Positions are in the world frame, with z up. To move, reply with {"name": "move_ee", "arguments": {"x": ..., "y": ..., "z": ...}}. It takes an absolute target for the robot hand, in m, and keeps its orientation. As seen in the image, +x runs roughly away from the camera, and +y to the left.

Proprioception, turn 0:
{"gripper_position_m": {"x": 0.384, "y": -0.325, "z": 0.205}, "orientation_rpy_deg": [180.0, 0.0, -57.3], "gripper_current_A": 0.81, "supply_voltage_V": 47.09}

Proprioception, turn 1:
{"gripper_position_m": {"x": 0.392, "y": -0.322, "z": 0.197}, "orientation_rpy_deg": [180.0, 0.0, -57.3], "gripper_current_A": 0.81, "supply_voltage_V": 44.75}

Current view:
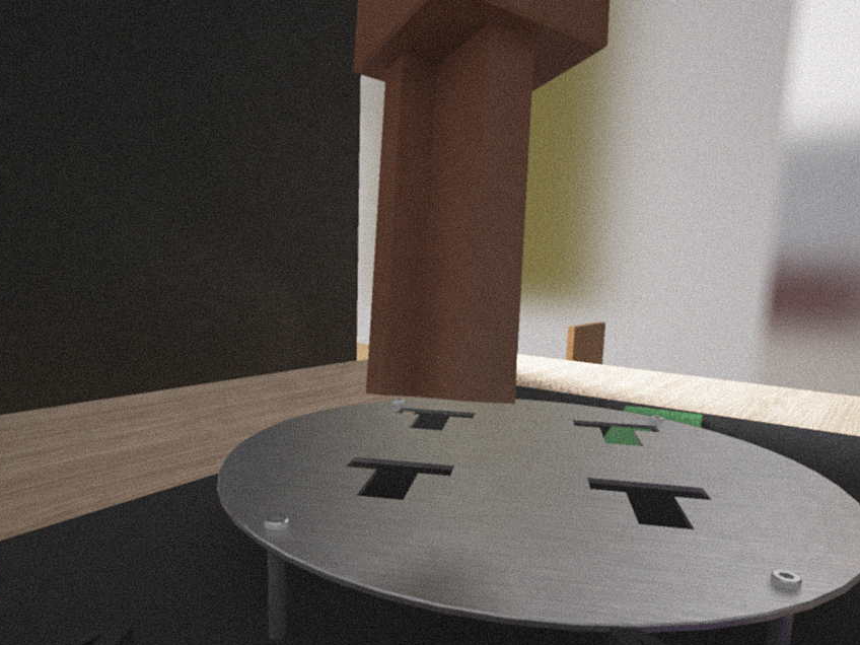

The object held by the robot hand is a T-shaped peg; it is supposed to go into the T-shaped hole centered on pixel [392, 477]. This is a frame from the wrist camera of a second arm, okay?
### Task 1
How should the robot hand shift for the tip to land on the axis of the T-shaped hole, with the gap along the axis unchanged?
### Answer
{"name": "move_ee", "arguments": {"x": 0.422, "y": -0.302, "z": 0.197}}

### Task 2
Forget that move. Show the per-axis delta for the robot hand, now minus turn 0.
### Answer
{"x": 0.008, "y": 0.003, "z": -0.008}

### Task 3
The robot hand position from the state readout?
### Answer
{"x": 0.392, "y": -0.322, "z": 0.197}

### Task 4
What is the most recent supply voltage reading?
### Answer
44.75 V

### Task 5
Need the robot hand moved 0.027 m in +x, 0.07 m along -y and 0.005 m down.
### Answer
{"name": "move_ee", "arguments": {"x": 0.419, "y": -0.392, "z": 0.192}}
